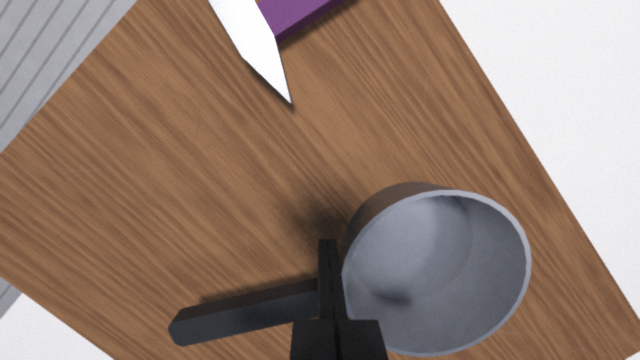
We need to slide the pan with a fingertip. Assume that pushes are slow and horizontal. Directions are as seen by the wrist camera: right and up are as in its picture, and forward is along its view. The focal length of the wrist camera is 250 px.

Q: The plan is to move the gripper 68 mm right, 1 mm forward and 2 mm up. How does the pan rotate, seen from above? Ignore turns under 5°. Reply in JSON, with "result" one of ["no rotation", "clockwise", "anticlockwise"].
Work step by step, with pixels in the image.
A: The push goes from (326, 252) to (425, 249).
In the image, it goes mostly right.
The center of mass is at (405, 259). Projected to the push's height, it's at (417, 278).
The push's line passes above the center of mass.
Pushing right, above the center of mass, turns it clockwise.
Answer: {"result": "clockwise"}
